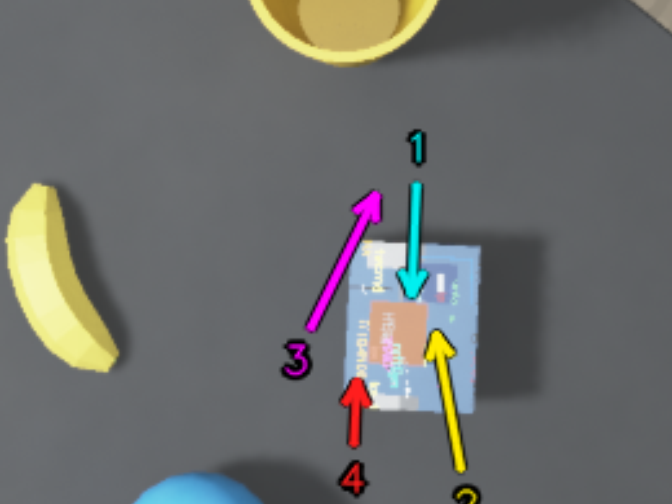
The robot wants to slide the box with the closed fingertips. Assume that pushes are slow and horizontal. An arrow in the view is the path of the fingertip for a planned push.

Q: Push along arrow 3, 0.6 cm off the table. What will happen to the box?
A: It slides, and turns clockwise by about 10° (seen from above).
